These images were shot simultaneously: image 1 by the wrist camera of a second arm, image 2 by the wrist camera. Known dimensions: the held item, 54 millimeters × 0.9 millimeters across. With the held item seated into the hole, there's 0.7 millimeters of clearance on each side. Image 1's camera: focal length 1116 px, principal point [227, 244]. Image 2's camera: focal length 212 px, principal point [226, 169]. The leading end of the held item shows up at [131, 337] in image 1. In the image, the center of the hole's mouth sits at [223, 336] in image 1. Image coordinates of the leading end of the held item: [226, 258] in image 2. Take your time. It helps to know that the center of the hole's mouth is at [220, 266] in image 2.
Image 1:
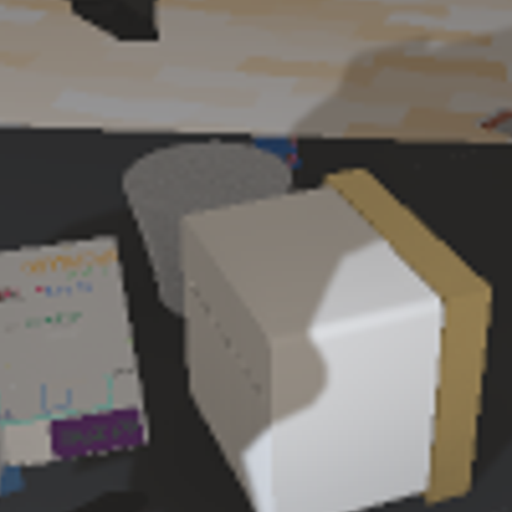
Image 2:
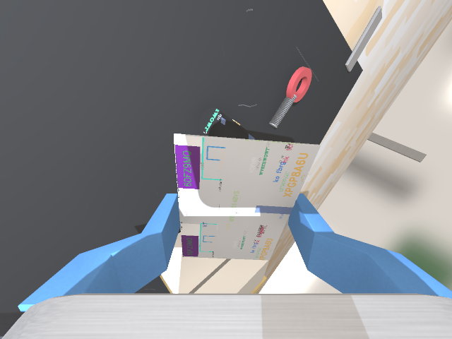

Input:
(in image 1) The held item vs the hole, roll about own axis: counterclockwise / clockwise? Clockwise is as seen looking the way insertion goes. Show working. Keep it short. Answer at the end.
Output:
Across its tip, its midline runs from [115, 242] to [148, 438]
Matched to the hole, that would run from [116, 284] to [149, 399]
So it's rolled about 42° clockwise
Answer: Clockwise
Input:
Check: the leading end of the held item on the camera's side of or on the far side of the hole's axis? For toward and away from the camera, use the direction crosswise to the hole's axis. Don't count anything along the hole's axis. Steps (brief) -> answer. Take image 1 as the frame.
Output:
Image 1: tip at [131, 337], hole at [223, 336]
Image 2: tip at [226, 258], hole at [220, 266]
Let g be the gap along the axis, d the offset away from image 1's camera, and s the offset downward in image 1
s ≈ -5.0 mm
In image 1 it looks 22.6 mm out along the axis: 0.96 g + 0.27 d = 22.6
In image 2 it looks 4.6 mm out along the axis: 0.37 g + 0.9 d + 0.24 s = 4.6
Solving: g = 24.6 mm, d = -3.7 mm
Answer: Camera's side
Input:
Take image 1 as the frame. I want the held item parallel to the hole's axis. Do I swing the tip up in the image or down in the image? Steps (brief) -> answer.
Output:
Tip at [131, 337]
30 mm back along its center line: [11, 356]
If it were straight, that would be at [13, 364]
The difference has a component of 8.8 px up in the image
At about 4.08 px/mm, that's 8.8 / 4.08 = 2.2 mm
Its tail end leans asin(2.2 / 30) = 4° that way, so its tip points down in the image
Answer: Up
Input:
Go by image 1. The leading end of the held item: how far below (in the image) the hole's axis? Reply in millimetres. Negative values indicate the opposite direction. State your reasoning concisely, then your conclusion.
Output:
Tip at [131, 337], hole at [223, 336]
Gap along the axis ≈ 24.4 mm
Pushed straight in, it lands at [222, 316]
Its miss has a component of 19.2 px up in the image
Scale that way ≈ 3.87 px/mm
Offset = 19.2 / 3.87 = 5.0 mm
Answer: -5.0
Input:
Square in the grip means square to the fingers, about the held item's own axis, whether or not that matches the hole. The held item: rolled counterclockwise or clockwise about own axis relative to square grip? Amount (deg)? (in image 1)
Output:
0 degrees
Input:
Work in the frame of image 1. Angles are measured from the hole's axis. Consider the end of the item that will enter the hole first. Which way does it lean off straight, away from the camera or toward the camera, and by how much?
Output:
Toward the camera, 5°
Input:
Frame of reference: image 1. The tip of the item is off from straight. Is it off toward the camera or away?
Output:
toward
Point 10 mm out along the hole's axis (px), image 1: [187, 344]
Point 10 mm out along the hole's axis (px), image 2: [220, 260]
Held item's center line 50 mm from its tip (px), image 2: [236, 204]
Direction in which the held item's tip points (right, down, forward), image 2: [-0.09, 0.77, 0.63]
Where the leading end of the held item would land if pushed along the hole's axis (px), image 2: [226, 273]
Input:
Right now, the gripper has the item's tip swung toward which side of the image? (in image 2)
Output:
Left
